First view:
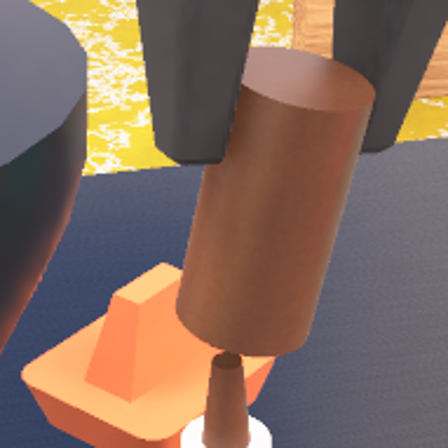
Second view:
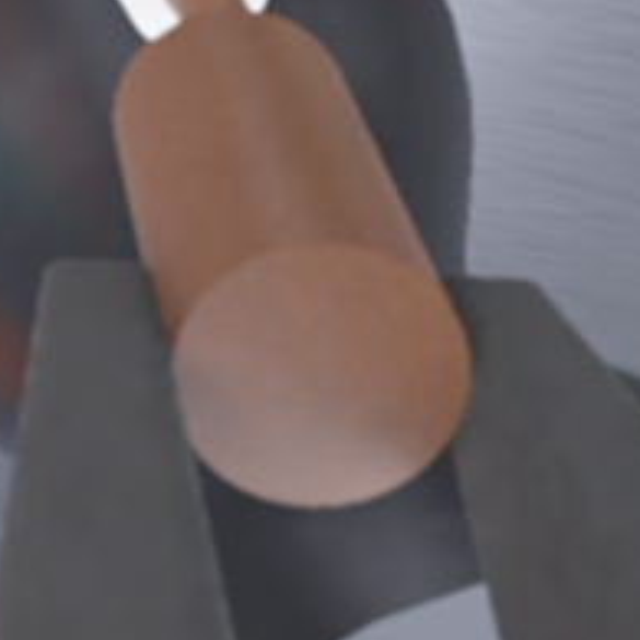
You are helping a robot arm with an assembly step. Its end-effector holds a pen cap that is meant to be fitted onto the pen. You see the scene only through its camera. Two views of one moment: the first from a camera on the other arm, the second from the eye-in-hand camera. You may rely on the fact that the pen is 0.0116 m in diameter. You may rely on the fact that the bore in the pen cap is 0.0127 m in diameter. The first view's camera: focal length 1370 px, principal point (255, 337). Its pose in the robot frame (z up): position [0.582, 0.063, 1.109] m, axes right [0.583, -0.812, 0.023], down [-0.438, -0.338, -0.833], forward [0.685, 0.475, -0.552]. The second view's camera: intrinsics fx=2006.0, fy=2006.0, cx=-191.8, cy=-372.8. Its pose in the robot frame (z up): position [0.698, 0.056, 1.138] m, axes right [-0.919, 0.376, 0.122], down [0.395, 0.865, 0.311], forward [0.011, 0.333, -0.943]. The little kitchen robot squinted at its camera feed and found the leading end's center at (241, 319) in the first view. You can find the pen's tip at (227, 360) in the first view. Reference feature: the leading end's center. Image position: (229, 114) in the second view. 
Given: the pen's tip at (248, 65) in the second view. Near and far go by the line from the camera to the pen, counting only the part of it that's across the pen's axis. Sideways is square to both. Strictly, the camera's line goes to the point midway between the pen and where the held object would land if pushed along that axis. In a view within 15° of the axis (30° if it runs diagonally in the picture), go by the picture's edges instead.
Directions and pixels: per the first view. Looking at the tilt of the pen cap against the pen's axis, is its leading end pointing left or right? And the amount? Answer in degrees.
11° left
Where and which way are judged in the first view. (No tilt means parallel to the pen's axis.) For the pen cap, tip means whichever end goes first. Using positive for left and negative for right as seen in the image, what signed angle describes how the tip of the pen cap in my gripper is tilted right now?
11°
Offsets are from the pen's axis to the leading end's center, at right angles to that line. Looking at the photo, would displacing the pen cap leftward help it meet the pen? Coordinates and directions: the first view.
Yes
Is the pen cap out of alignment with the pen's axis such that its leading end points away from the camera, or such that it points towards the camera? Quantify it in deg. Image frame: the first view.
1° towards
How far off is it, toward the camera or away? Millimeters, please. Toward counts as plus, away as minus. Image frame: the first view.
-2.3 mm
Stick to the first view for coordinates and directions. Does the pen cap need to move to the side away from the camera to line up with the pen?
No
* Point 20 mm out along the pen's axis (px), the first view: (229, 201)
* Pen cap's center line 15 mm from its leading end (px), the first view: (270, 202)
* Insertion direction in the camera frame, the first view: [-0.02, 0.83, 0.55]
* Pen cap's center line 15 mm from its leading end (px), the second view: (270, 232)
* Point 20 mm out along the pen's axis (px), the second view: (361, 242)
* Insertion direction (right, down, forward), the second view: [-0.12, -0.31, 0.94]
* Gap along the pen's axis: 4.0 mm
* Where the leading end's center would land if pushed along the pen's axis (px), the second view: (210, 82)
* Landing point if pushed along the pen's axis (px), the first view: (241, 349)
